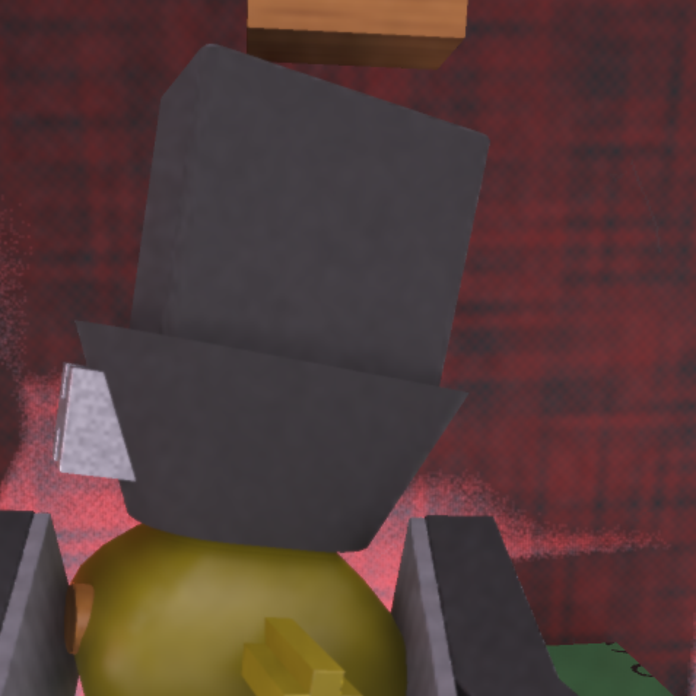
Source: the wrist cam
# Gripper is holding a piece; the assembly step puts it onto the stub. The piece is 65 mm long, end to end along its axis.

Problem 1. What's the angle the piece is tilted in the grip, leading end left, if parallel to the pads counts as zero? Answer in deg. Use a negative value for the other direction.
-9.0

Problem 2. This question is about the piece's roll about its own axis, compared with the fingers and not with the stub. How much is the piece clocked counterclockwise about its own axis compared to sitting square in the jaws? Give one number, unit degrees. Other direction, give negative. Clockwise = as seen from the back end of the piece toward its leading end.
-18.3

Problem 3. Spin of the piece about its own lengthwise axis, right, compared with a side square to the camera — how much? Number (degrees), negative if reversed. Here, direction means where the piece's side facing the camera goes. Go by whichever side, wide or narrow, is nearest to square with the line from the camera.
+19.2

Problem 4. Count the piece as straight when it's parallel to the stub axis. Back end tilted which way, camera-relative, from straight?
Toward the camera.

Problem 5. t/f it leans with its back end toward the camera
true

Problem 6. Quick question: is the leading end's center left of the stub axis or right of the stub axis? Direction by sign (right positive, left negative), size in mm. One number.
-2.5

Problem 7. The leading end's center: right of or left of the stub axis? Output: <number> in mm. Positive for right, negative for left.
-2.5

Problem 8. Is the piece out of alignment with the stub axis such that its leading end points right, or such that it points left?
right

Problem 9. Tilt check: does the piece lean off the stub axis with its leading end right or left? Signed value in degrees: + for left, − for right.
-8.6

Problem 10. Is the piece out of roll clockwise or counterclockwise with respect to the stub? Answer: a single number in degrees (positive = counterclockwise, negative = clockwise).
-16.2

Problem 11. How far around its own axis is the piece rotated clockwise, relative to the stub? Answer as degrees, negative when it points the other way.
+16.2
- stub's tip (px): (349, 50)
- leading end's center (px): (320, 116)
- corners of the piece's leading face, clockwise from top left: (205, 38), (497, 136), (400, 170), (158, 97)
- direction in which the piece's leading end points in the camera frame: [0.18, -0.97, -0.17]
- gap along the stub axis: 5.8 mm
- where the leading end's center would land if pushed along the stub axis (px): (322, 48)
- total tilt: 10.2 deg
